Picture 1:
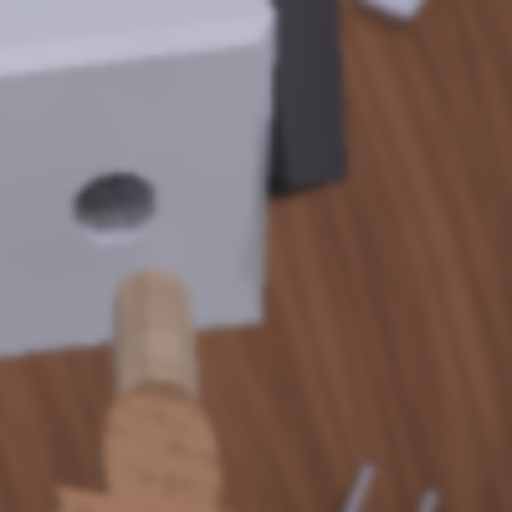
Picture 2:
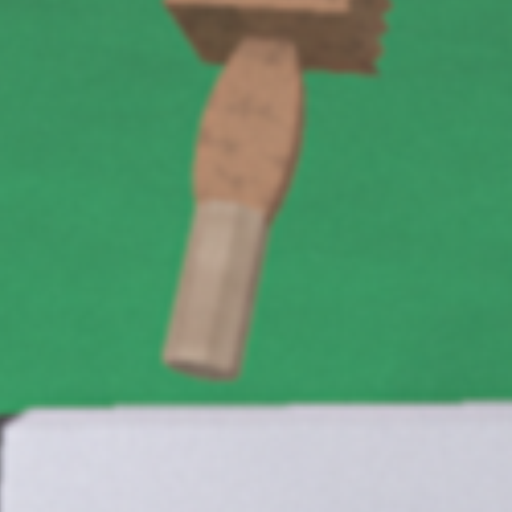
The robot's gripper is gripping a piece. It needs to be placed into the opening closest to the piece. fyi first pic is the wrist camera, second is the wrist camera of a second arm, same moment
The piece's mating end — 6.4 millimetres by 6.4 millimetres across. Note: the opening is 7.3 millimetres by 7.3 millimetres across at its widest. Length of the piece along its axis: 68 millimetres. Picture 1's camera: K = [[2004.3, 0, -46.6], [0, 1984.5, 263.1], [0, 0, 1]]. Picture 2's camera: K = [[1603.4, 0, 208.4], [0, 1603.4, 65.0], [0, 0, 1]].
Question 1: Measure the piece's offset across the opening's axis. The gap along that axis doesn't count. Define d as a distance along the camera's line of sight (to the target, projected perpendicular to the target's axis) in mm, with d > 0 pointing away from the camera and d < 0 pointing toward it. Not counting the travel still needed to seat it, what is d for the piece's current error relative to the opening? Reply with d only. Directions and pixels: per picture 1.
5
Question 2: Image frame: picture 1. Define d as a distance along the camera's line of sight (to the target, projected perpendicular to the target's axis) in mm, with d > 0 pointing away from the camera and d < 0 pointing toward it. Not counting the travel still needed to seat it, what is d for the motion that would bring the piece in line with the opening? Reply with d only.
-5
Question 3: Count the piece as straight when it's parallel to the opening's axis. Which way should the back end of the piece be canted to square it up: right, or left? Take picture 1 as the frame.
It should be canted right.
